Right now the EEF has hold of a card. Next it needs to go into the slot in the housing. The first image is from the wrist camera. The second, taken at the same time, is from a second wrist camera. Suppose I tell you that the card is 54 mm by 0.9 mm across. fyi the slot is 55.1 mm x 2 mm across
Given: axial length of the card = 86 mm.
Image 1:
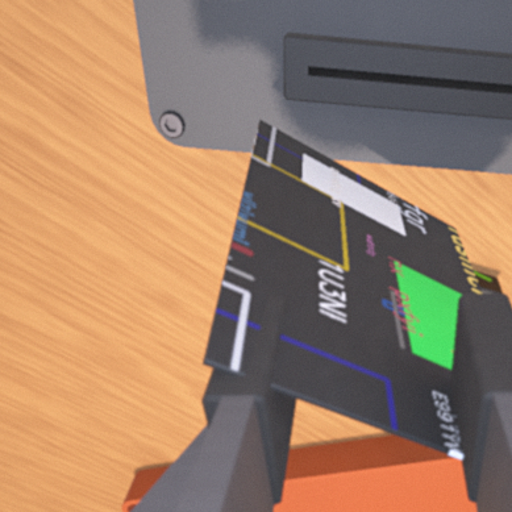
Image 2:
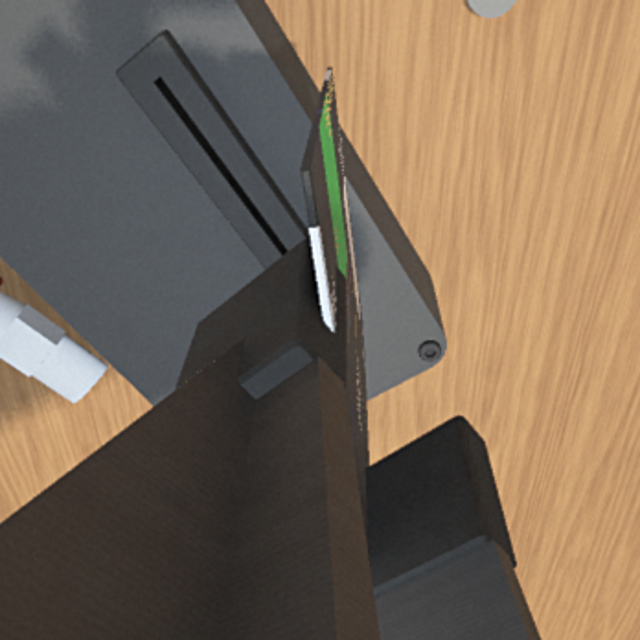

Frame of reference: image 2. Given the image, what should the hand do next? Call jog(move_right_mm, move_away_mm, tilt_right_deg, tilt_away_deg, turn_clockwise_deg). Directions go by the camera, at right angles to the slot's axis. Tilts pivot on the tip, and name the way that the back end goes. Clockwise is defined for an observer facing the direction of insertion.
jog(-23.2, 5.3, 1, 5, -26)
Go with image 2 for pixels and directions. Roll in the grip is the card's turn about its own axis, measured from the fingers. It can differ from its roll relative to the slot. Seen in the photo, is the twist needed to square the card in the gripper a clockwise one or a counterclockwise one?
It's a counterclockwise twist.
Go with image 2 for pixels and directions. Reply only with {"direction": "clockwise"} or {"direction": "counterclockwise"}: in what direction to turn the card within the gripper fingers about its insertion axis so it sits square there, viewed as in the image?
{"direction": "counterclockwise"}
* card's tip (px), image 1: (364, 179)
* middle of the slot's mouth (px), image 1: (426, 81)
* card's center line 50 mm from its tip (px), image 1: (382, 289)
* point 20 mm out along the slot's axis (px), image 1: (433, 101)
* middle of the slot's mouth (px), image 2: (241, 194)
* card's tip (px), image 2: (347, 211)
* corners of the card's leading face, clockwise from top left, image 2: (328, 75), (333, 74), (362, 321), (359, 322)
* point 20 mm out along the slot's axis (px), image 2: (229, 228)
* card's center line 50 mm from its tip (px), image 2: (347, 303)
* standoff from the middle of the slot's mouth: 10.7 mm
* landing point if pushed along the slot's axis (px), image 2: (347, 194)
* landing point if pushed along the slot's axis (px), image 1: (364, 164)
